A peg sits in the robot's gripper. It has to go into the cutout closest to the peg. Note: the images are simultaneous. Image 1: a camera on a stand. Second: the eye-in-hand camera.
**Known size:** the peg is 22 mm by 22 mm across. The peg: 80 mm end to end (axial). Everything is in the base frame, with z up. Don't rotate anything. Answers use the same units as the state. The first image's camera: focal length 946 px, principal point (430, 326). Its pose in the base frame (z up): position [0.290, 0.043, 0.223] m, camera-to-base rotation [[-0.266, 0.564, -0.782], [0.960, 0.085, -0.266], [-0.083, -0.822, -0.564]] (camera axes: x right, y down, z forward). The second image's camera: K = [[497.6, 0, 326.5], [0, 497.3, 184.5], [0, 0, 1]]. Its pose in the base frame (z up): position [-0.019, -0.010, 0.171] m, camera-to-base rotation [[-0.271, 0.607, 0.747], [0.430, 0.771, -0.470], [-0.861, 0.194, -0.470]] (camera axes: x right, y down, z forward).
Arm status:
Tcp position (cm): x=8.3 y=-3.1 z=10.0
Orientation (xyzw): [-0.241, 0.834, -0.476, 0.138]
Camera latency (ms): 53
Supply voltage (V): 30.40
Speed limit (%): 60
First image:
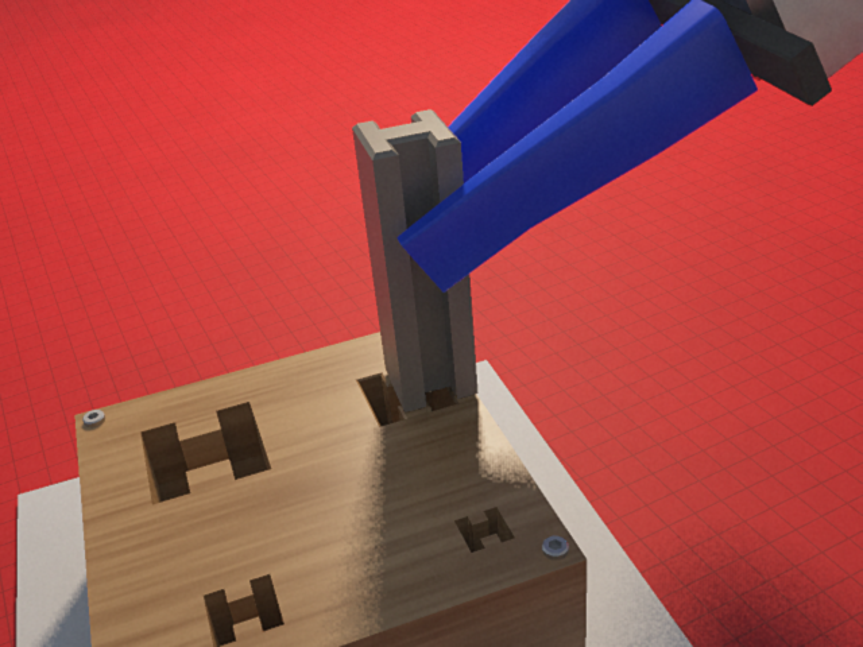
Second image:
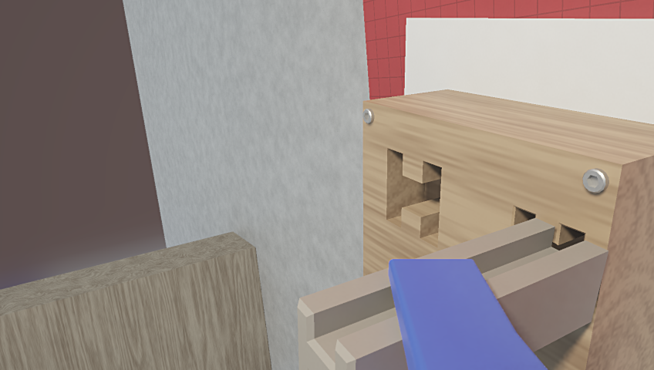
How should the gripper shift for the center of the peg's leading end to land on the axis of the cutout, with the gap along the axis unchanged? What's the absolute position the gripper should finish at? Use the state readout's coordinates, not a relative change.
x=8.7 y=-3.7 z=10.0
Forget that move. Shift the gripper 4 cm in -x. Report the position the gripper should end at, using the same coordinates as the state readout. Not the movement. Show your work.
Now at x=8.3 y=-3.1 z=10.0
Move by x=-4.0 y=0.0 z=0.0
x: 8.3 - 4.0 = 4.3
y: -3.1 + 0.0 = -3.1
z: 10.0 + 0.0 = 10.0
=> x=4.3 y=-3.1 z=10.0
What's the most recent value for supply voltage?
30.40 V
